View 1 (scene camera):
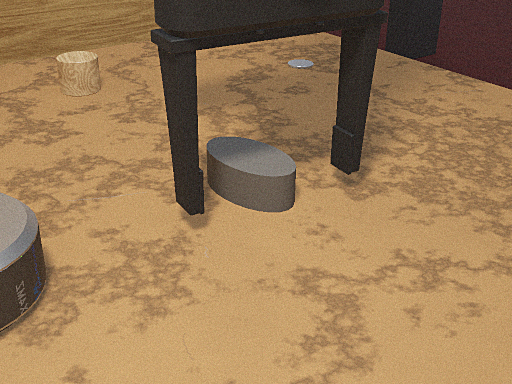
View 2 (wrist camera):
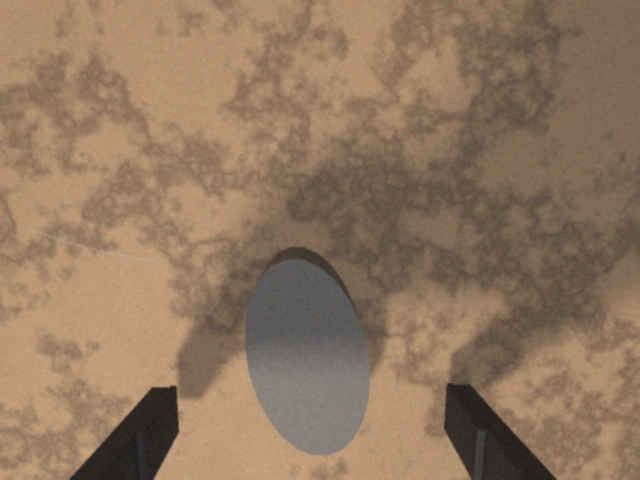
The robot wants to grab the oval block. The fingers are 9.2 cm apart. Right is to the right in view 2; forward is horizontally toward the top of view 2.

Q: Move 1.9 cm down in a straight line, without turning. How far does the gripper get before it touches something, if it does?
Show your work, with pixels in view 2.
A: Path of the gripper's tip: (312, 407) to (312, 378)
Height above the table: 1.1 cm to -0.8 cm
After 1.2 cm, a finger hits the table at (435, 367).
Answer: About 1.2 cm
